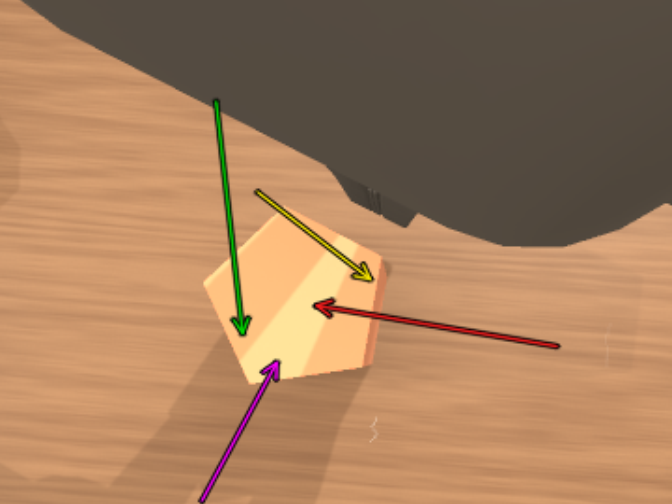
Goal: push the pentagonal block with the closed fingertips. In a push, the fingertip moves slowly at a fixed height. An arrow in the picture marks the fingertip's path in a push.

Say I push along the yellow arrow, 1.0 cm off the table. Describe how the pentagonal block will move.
It slides, and turns clockwise by about 60° (seen from above).
